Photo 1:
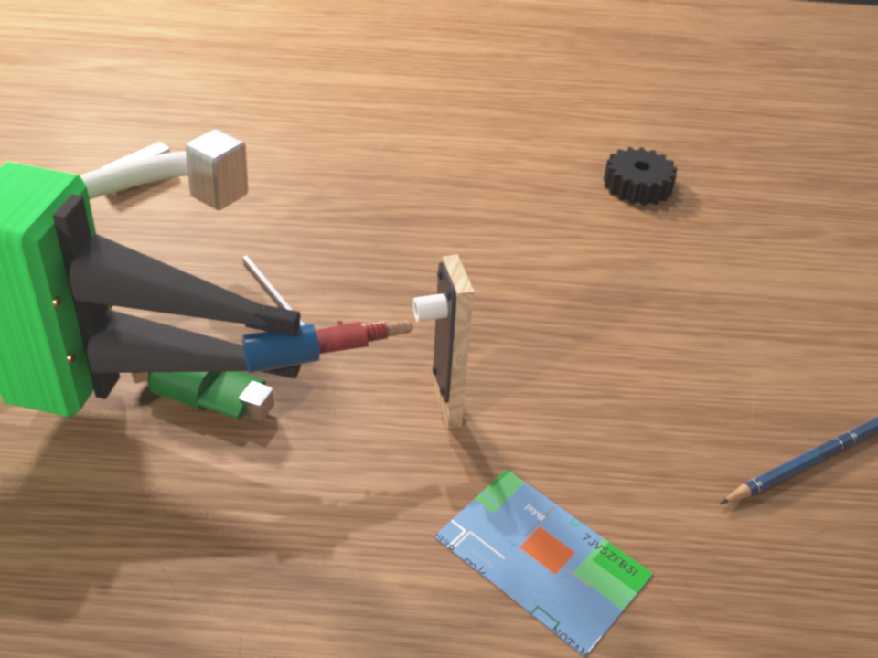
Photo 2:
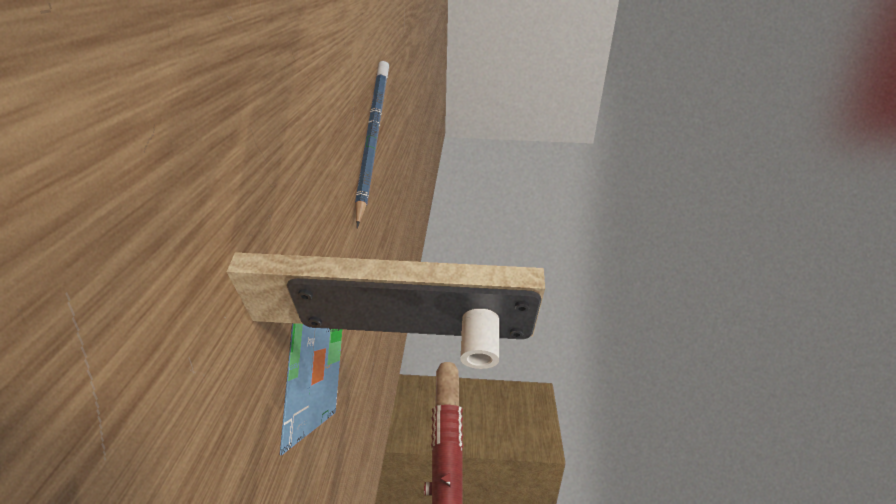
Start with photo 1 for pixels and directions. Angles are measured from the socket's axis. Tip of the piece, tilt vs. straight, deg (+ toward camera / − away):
-6°
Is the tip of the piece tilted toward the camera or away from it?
away
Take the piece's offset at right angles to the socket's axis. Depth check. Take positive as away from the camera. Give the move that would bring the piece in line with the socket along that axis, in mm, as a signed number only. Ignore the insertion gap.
-6
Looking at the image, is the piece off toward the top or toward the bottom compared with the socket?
It's off toward the bottom of the image.
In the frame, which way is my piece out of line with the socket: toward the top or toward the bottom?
bottom
